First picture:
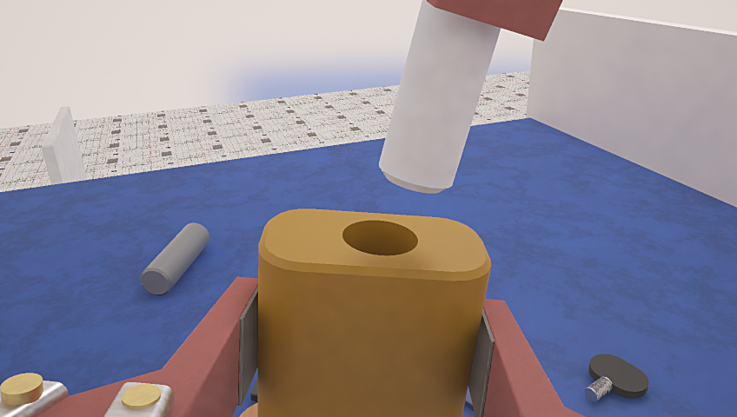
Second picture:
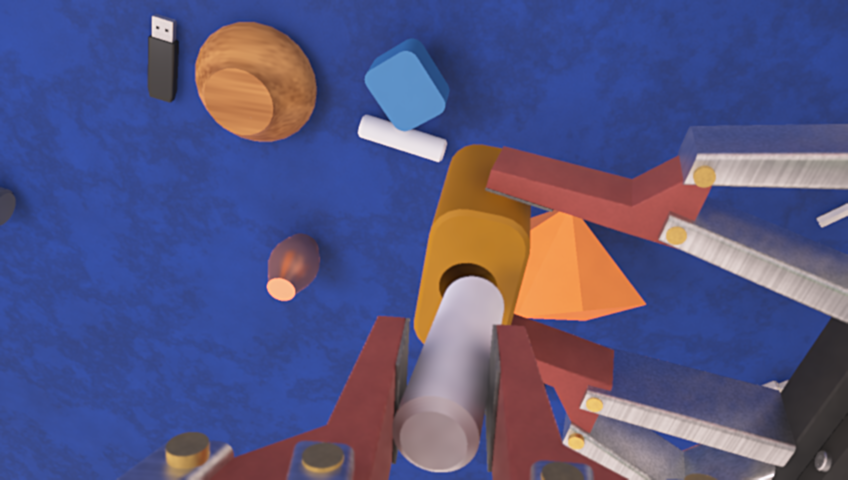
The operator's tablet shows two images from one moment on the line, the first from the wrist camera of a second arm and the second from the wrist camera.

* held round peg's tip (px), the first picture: (413, 182)
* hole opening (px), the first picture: (380, 236)
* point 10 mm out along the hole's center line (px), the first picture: (385, 188)
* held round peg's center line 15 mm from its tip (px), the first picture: (436, 100)
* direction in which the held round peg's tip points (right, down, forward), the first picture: [-0.24, 0.92, 0.31]
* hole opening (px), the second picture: (468, 288)
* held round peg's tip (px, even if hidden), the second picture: (474, 302)
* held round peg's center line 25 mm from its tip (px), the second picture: (458, 356)
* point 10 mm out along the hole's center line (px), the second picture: (464, 311)
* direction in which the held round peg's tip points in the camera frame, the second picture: [0.19, -0.30, 0.93]
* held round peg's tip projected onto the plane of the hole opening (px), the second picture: (478, 273)
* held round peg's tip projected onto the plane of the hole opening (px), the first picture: (405, 242)

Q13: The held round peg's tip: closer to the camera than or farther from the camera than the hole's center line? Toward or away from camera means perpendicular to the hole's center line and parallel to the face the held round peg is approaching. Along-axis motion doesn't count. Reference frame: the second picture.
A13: closer

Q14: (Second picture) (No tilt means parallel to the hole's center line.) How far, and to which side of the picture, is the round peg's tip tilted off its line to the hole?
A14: 4° to the right

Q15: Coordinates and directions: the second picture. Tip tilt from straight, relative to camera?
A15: 10° away from the camera.

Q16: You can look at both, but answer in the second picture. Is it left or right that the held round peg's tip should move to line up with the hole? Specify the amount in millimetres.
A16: 1.9 mm left

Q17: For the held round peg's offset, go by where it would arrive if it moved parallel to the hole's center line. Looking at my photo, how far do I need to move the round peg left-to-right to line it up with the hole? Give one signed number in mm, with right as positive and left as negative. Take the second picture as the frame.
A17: -1.9 mm

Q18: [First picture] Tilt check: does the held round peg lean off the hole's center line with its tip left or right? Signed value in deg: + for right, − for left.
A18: -9
